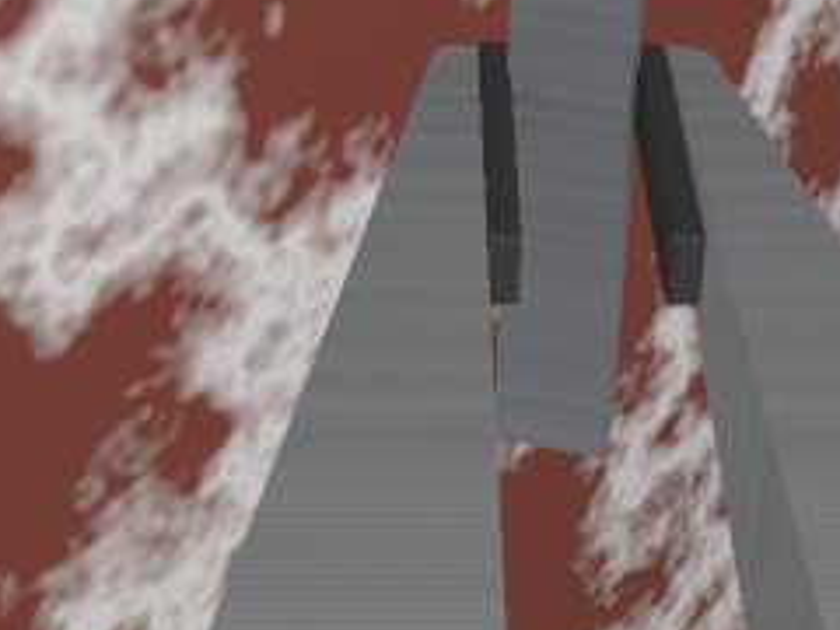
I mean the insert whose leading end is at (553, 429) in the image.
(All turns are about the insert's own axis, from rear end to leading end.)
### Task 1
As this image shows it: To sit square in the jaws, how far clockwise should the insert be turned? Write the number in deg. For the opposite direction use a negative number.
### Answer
-14
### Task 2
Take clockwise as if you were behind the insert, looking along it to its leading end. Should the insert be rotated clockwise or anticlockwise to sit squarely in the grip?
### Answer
anticlockwise
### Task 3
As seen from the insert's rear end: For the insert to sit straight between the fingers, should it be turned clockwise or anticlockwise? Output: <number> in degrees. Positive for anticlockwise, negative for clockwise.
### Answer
14
